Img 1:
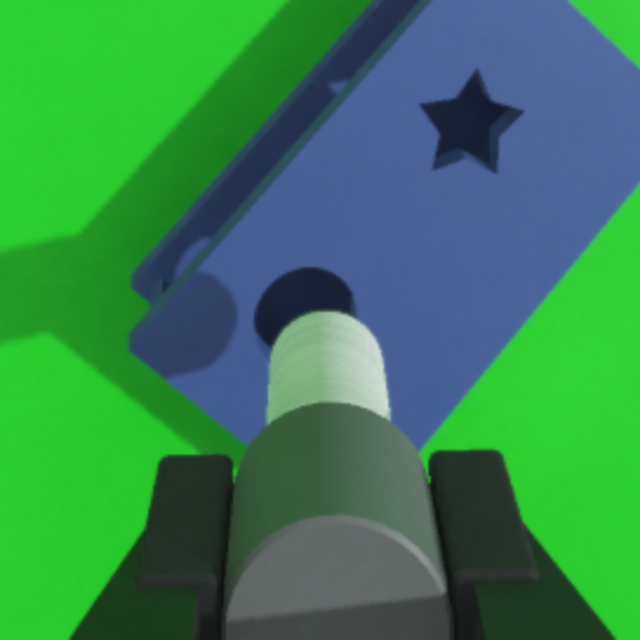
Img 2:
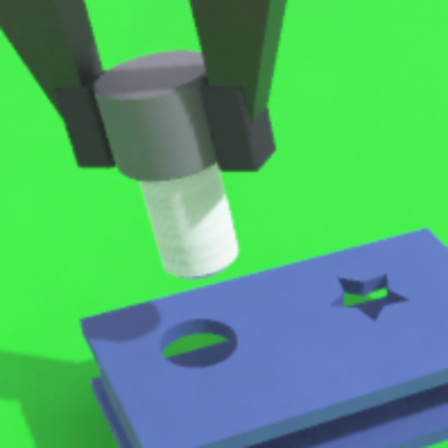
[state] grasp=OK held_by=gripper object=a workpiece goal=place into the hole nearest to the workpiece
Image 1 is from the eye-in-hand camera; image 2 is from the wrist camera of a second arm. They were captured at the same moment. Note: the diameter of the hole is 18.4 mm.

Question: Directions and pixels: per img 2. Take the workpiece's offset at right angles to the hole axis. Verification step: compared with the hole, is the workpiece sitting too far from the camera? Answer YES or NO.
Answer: YES

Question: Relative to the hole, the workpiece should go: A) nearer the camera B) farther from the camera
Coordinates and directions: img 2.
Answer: A

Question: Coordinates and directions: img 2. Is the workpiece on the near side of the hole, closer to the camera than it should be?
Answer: No

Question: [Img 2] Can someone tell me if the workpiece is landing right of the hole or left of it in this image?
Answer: It's landing right of it.

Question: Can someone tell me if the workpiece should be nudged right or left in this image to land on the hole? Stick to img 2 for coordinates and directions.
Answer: It should be nudged left.

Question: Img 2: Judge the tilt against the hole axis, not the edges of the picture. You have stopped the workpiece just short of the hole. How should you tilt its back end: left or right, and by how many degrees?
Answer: Right, 8°

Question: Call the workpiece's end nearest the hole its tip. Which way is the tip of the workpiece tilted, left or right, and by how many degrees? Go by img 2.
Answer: Right, 8 degrees

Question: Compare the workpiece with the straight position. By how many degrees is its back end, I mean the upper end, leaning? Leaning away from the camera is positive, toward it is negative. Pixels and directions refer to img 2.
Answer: +5°

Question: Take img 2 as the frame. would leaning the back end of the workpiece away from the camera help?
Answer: no
